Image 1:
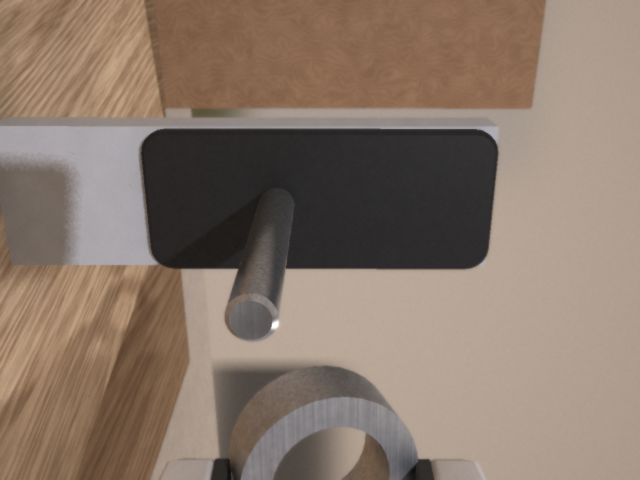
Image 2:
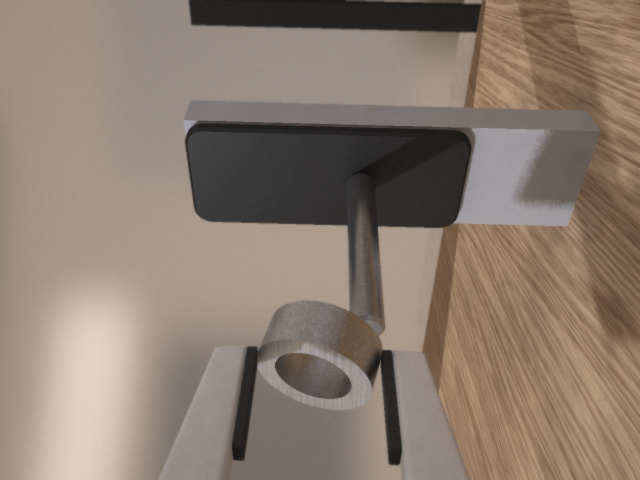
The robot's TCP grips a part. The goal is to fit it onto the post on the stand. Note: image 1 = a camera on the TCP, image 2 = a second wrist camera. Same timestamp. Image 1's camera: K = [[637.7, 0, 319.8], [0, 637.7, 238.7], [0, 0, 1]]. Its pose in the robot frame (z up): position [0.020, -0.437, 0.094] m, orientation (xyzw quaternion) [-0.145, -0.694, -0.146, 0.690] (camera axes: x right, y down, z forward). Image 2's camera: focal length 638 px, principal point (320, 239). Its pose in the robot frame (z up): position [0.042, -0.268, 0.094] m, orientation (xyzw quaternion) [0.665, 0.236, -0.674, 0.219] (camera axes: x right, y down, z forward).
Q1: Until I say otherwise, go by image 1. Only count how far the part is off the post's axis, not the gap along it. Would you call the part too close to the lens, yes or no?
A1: No
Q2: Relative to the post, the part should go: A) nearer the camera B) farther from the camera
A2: A
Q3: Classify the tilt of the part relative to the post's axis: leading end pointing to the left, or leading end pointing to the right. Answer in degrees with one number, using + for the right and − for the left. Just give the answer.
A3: -14
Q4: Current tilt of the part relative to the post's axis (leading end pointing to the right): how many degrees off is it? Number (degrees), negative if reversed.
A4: -14
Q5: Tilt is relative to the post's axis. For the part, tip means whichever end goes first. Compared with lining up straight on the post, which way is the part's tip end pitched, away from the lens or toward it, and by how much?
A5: Away from the lens, 9°
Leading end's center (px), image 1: (312, 443)
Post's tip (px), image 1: (250, 320)
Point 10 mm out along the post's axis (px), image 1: (243, 352)
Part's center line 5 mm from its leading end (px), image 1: (321, 461)
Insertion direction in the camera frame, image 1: [0.00, -0.36, 0.93]
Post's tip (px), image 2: (367, 330)
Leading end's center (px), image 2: (326, 337)
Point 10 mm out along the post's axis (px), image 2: (369, 362)
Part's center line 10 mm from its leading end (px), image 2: (313, 375)
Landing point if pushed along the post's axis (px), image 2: (327, 291)
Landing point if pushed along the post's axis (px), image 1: (314, 389)
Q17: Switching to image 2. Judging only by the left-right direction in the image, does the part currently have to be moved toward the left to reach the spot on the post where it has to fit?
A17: No
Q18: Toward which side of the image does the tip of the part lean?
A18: Right
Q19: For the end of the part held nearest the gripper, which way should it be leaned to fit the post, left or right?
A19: right
